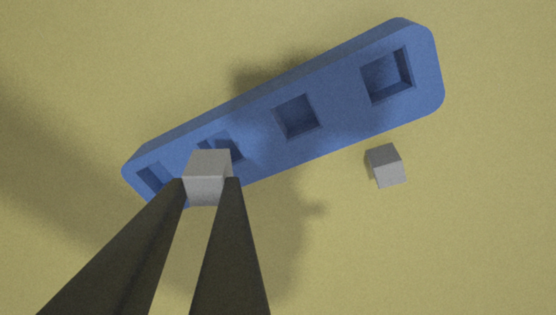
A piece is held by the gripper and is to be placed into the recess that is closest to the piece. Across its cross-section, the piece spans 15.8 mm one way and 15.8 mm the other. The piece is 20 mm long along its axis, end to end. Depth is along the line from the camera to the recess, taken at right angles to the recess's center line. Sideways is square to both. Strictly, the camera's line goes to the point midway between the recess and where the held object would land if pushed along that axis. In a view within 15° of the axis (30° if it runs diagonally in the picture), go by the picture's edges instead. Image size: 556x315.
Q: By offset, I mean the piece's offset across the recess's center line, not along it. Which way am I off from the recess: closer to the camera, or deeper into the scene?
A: Closer to the camera.
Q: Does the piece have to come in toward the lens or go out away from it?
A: out
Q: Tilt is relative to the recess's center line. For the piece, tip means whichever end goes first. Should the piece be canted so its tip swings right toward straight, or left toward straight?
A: Right
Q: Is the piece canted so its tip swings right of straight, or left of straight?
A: Left
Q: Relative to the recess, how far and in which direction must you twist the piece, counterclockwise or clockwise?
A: Twist it 26° counterclockwise.
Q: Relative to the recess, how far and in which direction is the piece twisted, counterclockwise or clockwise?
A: It's twisted 26° clockwise.
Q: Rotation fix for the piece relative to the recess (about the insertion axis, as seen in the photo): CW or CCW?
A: CCW
